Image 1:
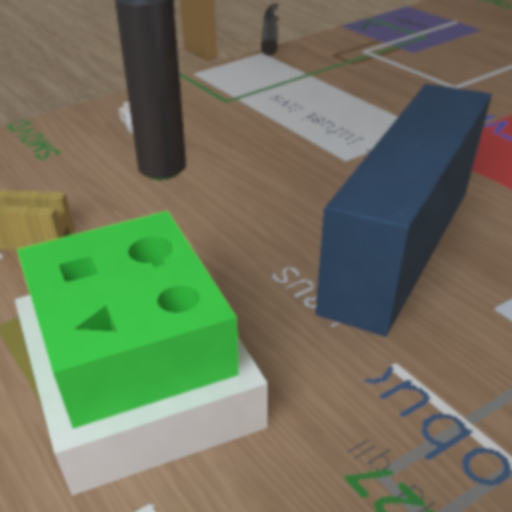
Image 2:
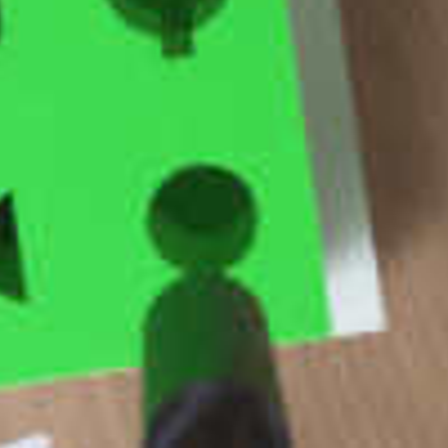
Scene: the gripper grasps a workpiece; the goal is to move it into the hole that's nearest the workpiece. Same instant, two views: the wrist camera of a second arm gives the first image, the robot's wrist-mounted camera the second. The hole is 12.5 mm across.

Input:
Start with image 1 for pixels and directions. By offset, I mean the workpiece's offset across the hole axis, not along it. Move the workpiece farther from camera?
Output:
Yes
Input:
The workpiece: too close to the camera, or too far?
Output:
Too close
